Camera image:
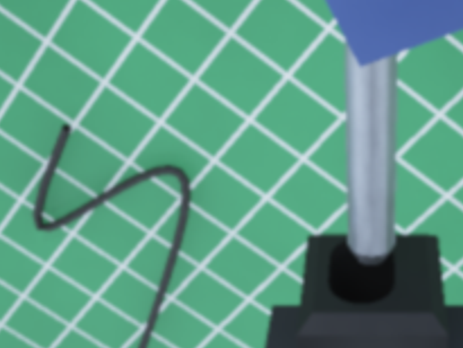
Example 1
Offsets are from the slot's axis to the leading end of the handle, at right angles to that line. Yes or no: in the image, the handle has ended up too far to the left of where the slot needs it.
No
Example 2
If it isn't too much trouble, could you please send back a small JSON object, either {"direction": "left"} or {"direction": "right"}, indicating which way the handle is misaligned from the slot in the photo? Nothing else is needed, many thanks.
{"direction": "right"}
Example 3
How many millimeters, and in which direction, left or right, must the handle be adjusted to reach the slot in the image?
2 mm, left
